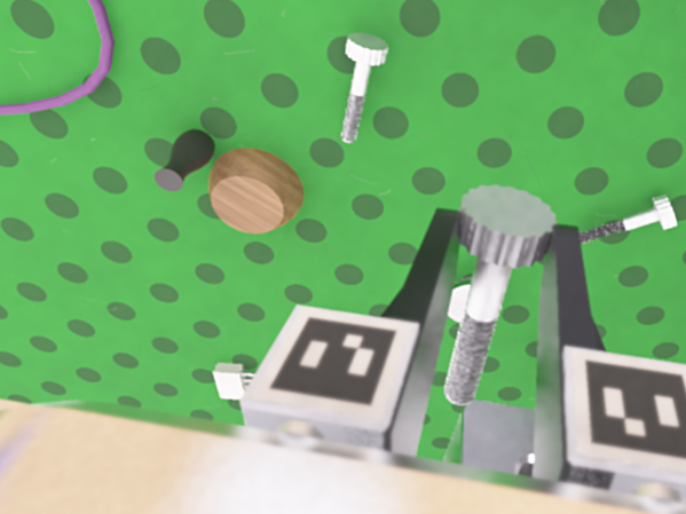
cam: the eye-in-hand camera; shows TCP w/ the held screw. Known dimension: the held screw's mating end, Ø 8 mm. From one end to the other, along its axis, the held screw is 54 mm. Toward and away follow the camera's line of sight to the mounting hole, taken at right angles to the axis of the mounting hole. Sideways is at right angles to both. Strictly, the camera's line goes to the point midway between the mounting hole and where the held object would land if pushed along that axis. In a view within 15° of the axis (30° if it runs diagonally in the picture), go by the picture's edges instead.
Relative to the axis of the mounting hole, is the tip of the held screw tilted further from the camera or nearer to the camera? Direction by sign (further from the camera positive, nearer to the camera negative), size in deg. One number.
-1
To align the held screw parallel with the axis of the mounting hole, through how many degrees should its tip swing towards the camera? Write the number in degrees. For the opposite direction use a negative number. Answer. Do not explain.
-1
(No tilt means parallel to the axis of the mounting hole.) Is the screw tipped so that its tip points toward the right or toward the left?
Its tip points toward the right.
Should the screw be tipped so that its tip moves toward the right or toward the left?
Its tip should move toward the left.
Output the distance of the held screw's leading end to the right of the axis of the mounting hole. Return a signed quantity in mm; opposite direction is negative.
-26
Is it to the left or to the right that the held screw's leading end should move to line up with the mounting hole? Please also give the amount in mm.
right, 26 mm
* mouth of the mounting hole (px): (535, 475)
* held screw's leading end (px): (459, 392)
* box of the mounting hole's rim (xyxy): [519, 459, 551, 491]
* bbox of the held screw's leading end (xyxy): [444, 380, 474, 405]
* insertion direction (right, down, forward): [-0.23, 0.81, 0.55]
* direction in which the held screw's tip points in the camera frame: [-0.18, 0.84, 0.51]
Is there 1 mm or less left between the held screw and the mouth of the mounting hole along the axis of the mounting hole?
no
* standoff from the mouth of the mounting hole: 27 mm
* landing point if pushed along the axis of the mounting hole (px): (437, 452)
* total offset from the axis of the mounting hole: 28 mm
